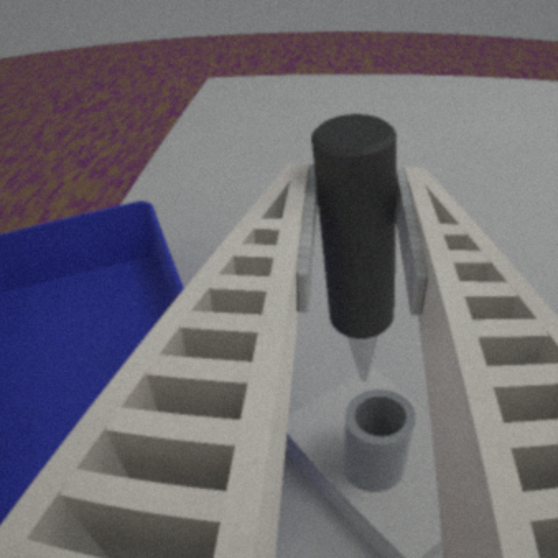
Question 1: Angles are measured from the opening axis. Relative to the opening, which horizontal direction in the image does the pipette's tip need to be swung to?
Left
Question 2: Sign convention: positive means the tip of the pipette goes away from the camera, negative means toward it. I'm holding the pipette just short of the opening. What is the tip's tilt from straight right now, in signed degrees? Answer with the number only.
7
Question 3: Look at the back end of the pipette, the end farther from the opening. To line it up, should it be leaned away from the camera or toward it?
Away
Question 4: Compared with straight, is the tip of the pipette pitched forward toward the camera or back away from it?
The tip is pitched back away from the camera.
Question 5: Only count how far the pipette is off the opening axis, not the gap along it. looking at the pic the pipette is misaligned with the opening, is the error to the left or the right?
to the left
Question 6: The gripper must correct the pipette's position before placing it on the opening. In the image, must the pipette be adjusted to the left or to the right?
To the right
